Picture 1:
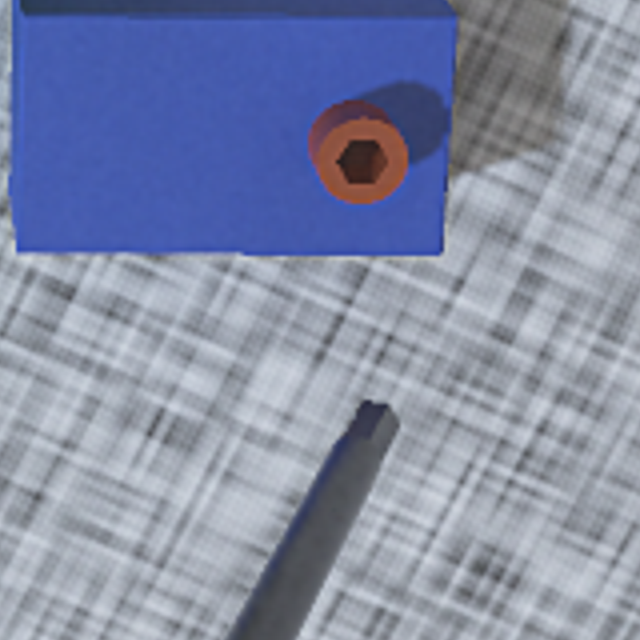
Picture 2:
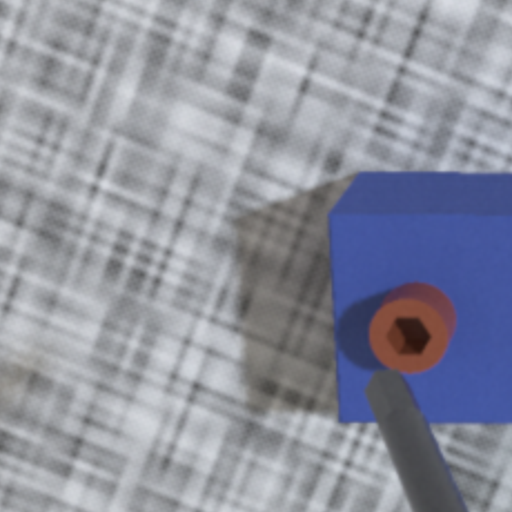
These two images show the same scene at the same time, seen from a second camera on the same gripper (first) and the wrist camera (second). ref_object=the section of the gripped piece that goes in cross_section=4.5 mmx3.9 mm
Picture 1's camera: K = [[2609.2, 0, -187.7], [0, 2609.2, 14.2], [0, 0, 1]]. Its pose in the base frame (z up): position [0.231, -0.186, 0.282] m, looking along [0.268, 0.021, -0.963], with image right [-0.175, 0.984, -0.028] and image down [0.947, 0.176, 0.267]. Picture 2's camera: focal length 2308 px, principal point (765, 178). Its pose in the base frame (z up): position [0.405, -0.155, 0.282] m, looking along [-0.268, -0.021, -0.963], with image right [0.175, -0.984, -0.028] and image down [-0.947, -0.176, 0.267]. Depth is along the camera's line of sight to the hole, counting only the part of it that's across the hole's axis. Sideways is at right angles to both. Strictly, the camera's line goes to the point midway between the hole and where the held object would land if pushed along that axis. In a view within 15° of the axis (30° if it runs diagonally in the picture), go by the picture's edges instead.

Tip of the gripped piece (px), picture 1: (375, 421)
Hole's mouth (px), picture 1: (362, 161)
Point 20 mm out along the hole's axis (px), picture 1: (399, 229)
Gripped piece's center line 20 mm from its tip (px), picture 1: (332, 503)
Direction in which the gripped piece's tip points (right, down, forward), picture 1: [0.37, -0.19, 0.91]
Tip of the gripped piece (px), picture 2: (386, 387)
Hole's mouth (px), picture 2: (408, 336)
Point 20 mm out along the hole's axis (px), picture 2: (376, 397)
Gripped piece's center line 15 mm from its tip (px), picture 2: (413, 450)
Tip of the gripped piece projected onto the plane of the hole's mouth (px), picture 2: (454, 257)
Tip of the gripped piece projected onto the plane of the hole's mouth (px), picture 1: (301, 250)
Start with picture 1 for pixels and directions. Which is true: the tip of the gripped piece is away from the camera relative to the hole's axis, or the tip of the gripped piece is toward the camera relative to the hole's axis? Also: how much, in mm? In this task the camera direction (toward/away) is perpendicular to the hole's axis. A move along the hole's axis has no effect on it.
Away, 6.1 mm
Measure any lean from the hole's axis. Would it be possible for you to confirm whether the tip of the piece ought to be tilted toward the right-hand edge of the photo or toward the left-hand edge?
It ought to be tilted toward the left-hand edge.
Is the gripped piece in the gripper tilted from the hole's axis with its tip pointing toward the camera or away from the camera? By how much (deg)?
Away, 13°
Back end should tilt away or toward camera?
away
